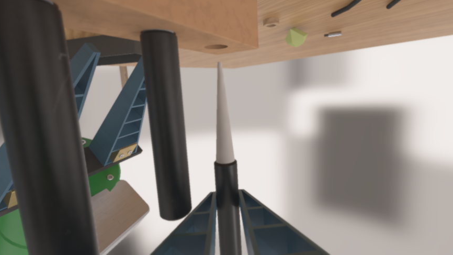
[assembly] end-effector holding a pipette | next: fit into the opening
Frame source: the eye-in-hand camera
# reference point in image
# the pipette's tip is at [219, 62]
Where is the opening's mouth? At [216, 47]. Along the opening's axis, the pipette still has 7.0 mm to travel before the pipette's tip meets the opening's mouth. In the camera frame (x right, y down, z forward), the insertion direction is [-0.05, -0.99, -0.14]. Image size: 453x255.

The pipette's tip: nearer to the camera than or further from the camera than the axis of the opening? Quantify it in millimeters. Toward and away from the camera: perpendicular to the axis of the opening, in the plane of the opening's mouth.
Hard to tell from this view: somewhere between 3 mm nearer and 7 mm further. A closer look or another angle would help.
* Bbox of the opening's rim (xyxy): [204, 44, 227, 49]
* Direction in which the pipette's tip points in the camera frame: [-0.05, -0.99, -0.13]
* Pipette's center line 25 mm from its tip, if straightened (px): [222, 115]
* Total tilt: 0.2°
